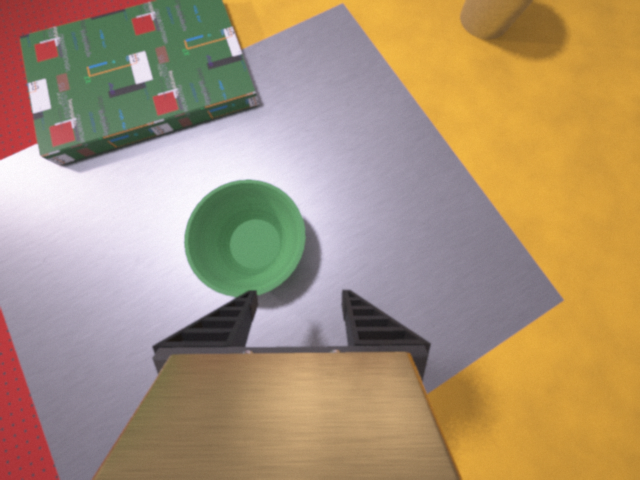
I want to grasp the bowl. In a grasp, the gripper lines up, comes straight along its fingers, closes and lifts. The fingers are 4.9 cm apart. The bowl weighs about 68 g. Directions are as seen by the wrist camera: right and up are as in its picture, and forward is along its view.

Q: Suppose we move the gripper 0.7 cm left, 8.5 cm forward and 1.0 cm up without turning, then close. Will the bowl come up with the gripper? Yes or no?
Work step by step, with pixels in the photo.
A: Open fingertips: (272, 266) and (325, 265)
Their height above the table: 1.5 cm
Way in: a finger hits the bowl at (262, 293).
Answer: No
